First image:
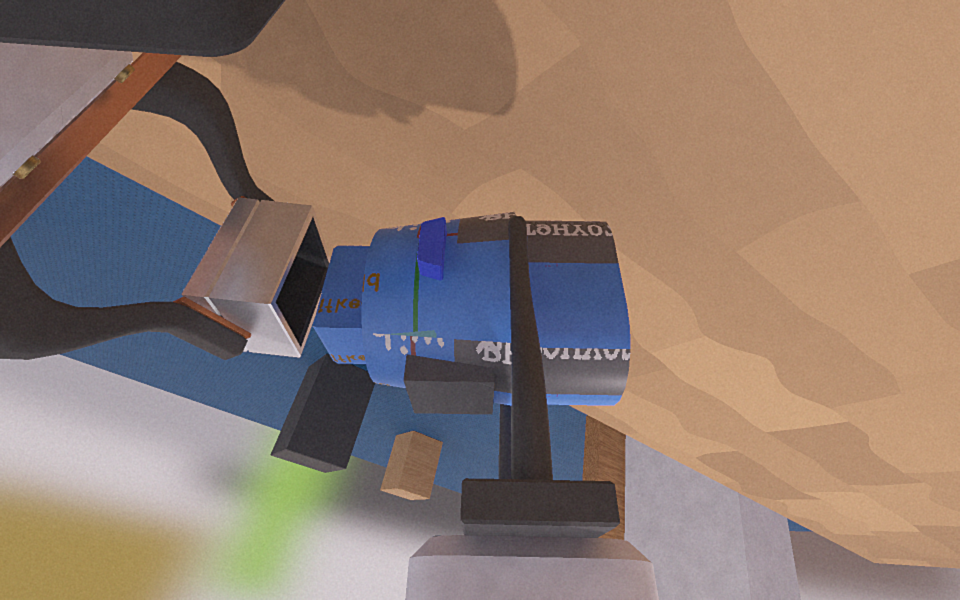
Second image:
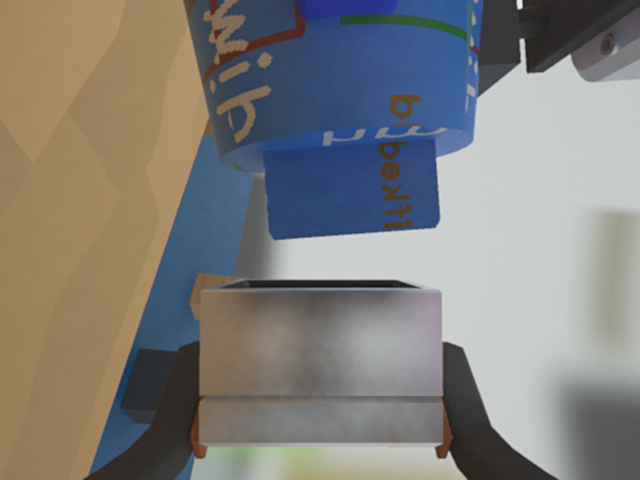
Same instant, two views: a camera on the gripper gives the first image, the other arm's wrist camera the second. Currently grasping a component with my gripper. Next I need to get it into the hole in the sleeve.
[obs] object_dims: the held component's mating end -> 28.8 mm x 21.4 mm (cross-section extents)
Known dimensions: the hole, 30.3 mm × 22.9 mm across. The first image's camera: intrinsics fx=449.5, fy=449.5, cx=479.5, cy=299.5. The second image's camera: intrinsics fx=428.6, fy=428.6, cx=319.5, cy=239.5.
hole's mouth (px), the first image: (306, 282)
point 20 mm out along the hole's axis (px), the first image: (371, 289)
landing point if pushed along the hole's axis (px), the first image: (303, 301)
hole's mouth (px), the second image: (321, 283)
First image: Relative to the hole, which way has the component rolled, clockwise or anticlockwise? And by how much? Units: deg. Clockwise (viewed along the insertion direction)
anticlockwise, 0.9 degrees
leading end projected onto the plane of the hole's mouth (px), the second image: (350, 282)
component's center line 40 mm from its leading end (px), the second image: (334, 24)
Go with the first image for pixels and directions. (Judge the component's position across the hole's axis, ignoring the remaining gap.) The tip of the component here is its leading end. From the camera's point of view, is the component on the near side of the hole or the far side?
The near side.
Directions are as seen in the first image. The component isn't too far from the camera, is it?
No, it isn't.
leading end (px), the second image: (350, 234)
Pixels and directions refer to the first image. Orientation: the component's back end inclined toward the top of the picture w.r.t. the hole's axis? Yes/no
yes
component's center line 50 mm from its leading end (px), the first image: (498, 307)
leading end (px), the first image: (333, 304)
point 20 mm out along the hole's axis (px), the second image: (321, 176)
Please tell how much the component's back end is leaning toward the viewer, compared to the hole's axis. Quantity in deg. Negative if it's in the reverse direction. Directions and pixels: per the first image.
0.3
